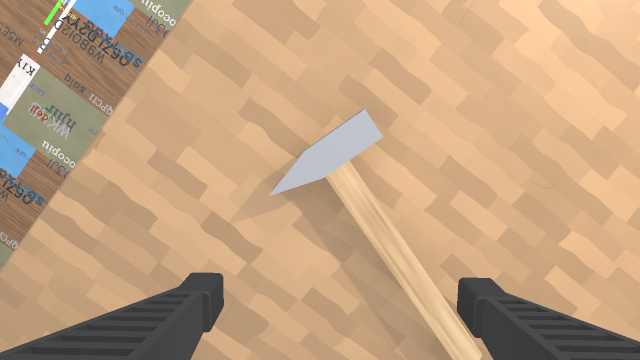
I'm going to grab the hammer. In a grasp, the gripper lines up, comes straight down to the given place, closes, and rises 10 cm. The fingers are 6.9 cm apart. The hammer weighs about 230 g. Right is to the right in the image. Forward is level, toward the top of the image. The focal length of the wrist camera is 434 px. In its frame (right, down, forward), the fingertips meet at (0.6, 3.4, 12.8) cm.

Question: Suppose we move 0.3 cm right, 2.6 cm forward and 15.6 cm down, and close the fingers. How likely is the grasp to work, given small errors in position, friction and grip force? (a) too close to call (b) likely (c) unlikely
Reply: b

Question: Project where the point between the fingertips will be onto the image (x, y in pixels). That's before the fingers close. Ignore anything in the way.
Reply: (335, 158)

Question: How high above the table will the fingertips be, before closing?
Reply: 1.1 cm

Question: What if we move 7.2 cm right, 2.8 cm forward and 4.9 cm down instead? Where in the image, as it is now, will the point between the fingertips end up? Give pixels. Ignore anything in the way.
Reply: (516, 178)

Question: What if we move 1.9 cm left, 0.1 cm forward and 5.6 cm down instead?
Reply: (289, 239)

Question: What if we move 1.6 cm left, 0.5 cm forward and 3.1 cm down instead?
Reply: (294, 245)

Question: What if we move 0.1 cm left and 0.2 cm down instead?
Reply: (336, 290)

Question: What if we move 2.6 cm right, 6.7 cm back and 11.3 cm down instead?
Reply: (378, 327)

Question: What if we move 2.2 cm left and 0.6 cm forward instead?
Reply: (266, 272)

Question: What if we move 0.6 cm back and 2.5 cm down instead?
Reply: (337, 280)
